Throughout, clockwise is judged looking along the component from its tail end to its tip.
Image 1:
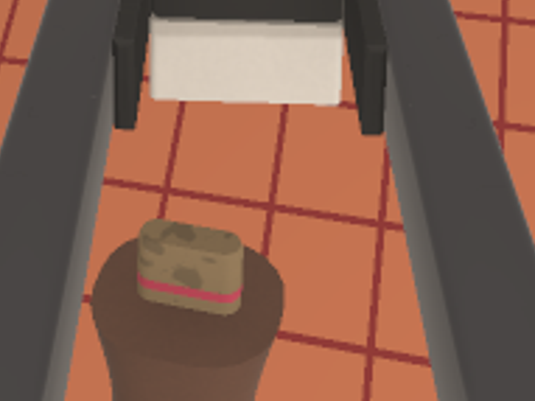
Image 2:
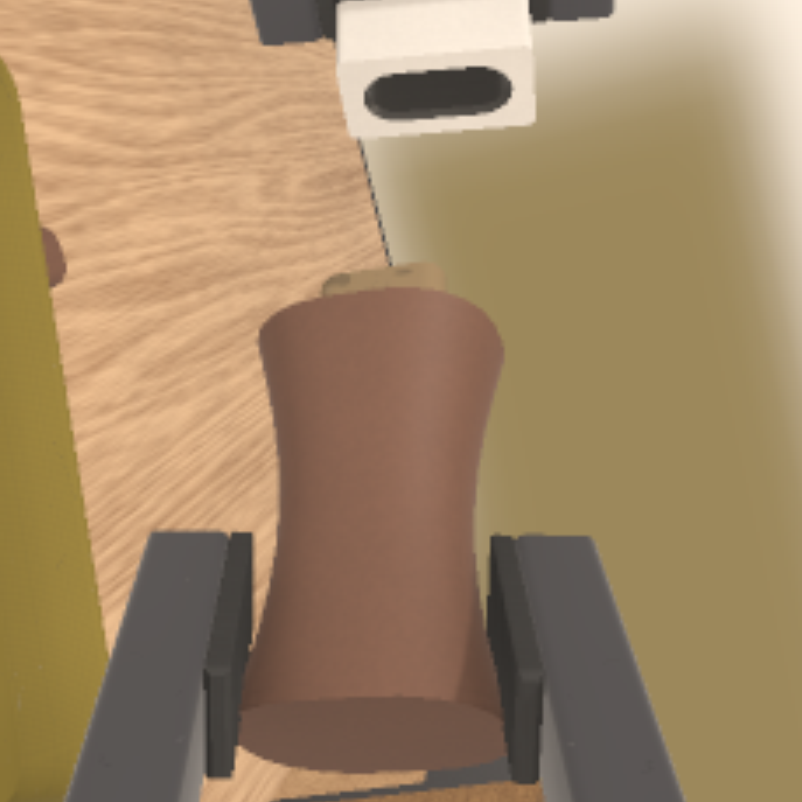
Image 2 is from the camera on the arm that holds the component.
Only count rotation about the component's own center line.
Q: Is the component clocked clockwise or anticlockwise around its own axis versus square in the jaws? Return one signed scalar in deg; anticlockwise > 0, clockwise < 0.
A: 18
